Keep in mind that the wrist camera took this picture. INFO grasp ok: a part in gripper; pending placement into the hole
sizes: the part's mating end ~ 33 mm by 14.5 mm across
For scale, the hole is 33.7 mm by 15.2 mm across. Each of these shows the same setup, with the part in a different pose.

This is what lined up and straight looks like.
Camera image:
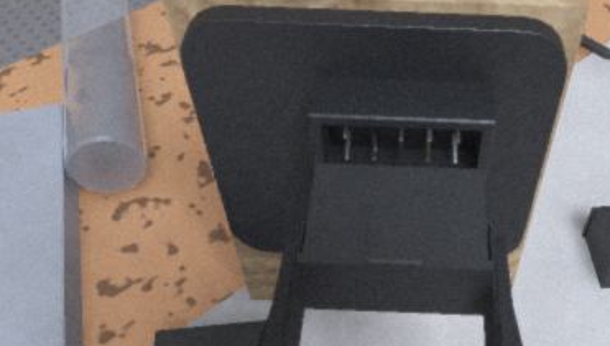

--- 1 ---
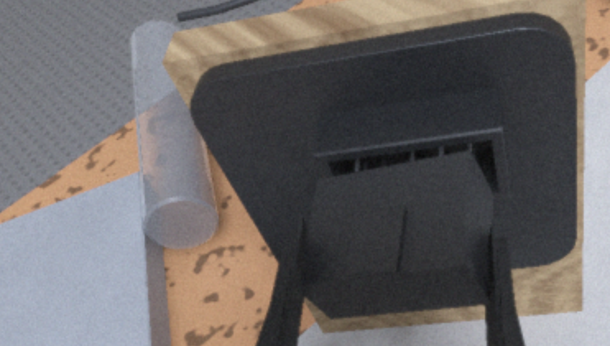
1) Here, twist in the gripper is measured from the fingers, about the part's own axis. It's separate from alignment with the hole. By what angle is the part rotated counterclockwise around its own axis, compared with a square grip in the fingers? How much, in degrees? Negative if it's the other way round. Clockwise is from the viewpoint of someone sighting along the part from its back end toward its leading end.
25
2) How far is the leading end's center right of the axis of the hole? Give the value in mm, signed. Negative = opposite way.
-2.0
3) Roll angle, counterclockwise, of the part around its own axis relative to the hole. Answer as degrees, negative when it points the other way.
11

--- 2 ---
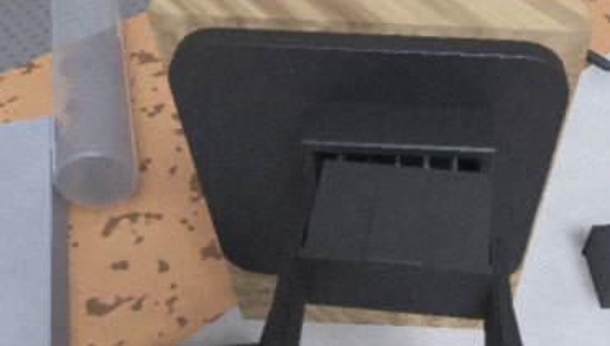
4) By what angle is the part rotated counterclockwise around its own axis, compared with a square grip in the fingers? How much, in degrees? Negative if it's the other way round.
0
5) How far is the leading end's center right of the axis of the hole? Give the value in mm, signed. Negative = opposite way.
2.1
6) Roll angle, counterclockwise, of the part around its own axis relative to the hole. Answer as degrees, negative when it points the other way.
0

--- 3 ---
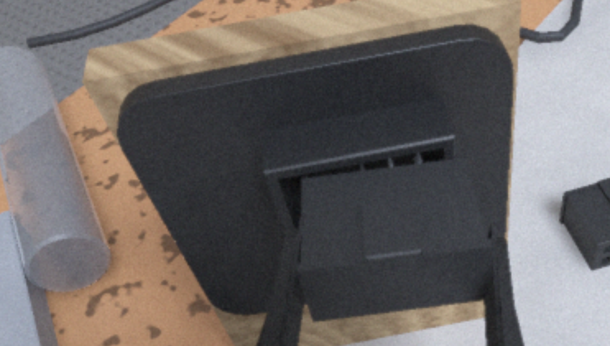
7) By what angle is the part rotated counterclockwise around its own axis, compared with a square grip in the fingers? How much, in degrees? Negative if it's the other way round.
6
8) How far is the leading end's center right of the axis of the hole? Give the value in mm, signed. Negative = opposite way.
4.2
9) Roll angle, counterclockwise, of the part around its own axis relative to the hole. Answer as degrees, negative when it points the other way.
-1

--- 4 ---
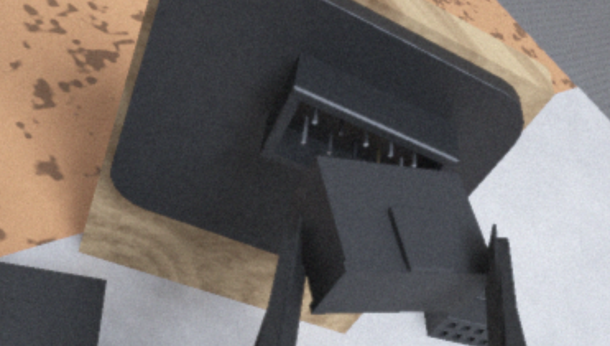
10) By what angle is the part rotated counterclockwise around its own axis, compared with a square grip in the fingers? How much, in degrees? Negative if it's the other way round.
-29
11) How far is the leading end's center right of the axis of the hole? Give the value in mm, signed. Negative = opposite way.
3.6
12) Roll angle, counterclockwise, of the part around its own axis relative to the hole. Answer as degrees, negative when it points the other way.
1

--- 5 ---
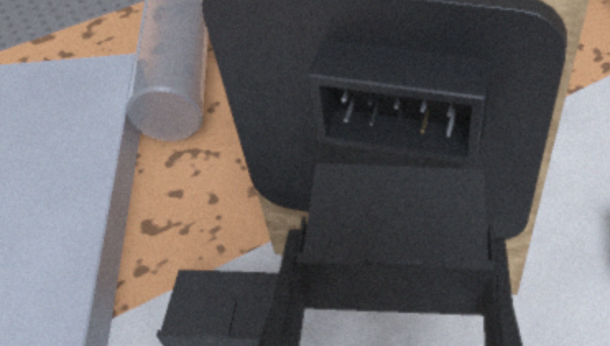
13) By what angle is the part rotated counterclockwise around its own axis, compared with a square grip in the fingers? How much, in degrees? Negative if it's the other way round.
0
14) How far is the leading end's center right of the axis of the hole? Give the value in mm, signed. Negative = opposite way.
5.1
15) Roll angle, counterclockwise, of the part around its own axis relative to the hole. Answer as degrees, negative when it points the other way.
-2

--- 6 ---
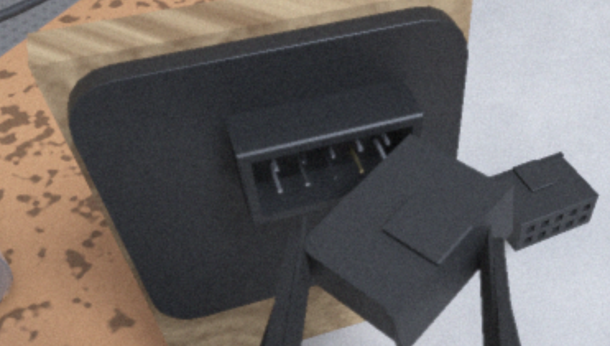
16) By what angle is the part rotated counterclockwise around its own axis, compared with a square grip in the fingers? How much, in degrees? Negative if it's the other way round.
14
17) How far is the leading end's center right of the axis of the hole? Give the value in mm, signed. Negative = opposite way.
1.6
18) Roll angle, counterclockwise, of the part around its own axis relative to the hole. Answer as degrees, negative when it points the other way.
11

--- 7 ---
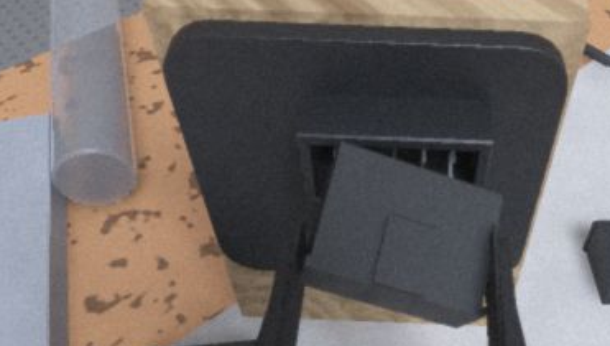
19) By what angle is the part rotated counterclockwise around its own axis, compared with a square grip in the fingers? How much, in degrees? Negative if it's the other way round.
-16
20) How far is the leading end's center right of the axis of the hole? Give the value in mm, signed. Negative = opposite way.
4.1
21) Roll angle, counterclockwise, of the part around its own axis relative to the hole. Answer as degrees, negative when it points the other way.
-17
